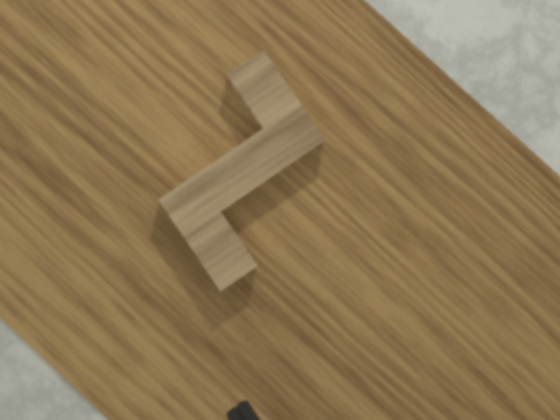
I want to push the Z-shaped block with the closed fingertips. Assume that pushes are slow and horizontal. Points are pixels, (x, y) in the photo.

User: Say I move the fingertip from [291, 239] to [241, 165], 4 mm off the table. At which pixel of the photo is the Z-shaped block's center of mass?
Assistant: [241, 170]

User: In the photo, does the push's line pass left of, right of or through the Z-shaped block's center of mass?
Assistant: Through it

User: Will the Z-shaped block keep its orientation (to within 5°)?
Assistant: Yes
